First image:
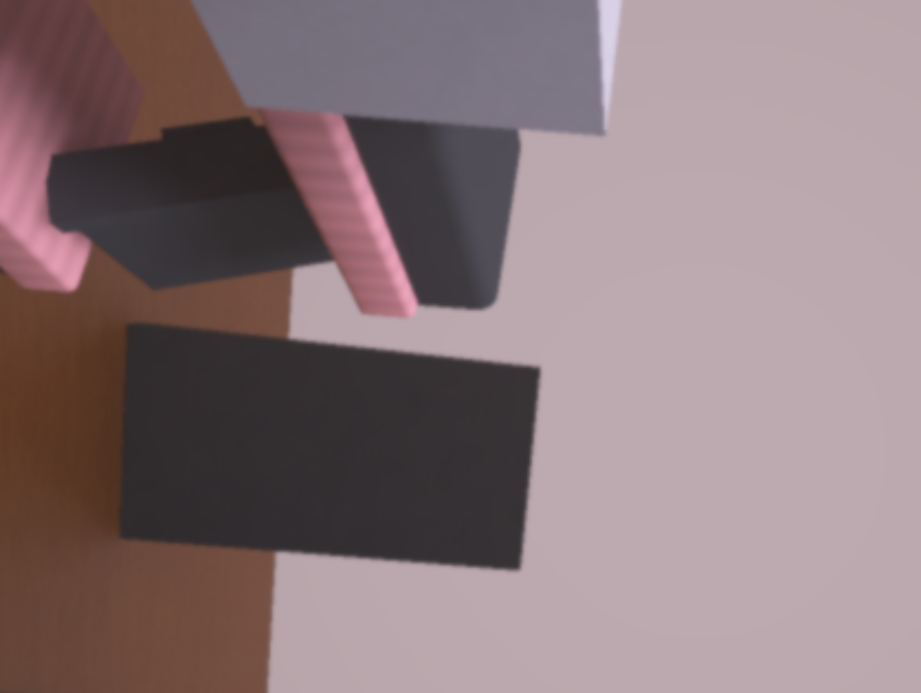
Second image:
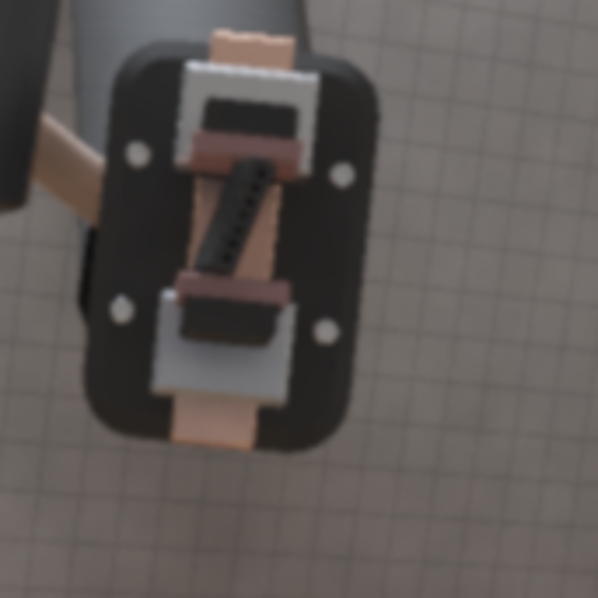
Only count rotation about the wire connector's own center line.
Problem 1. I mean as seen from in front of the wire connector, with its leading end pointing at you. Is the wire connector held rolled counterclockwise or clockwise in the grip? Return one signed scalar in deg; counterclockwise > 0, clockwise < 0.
-16
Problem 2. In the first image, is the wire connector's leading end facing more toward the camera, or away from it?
away
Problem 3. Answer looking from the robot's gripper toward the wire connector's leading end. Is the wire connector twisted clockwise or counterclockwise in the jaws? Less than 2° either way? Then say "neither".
counterclockwise
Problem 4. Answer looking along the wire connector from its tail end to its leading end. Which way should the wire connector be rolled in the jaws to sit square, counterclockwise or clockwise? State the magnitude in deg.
16° clockwise
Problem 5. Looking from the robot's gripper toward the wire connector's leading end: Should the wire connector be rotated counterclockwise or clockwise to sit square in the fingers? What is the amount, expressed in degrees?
16° clockwise
